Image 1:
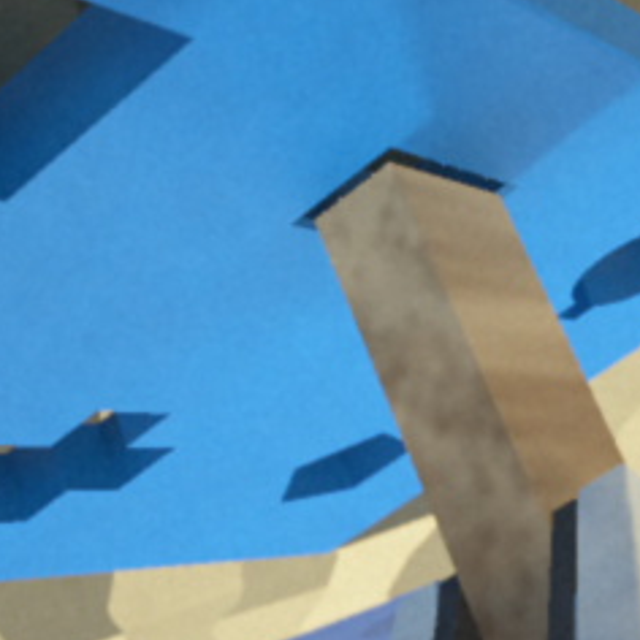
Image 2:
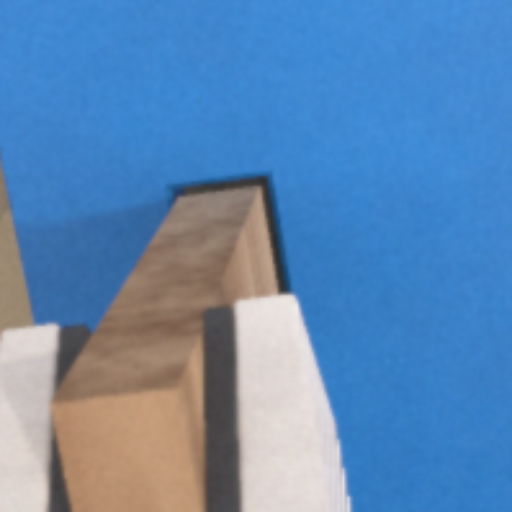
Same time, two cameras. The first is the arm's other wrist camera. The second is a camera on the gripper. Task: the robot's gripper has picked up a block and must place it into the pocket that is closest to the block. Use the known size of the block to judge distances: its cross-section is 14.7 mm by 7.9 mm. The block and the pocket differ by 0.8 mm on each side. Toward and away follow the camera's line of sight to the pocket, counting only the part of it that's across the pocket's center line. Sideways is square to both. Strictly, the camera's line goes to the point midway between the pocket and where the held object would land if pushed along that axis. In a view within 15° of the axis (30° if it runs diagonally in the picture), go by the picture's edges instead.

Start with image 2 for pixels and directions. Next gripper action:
It's lined up and straight, so push it straight in.
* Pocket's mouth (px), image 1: [409, 204]
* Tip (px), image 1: [410, 206]
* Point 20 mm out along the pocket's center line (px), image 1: [508, 429]
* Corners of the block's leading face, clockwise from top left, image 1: [313, 219], [389, 161], [498, 194], [428, 245]
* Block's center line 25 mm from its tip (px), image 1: [536, 493]
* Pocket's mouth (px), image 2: [232, 264]
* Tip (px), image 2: [232, 264]
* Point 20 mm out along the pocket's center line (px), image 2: [205, 332]
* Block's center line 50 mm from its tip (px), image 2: [143, 490]
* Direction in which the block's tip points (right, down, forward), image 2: [0.15, -0.23, 0.96]
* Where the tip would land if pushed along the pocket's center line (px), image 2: [232, 264]
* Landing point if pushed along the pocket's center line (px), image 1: [409, 204]
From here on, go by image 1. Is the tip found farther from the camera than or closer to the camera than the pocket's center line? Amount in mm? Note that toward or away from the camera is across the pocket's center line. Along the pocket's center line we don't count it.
0 mm
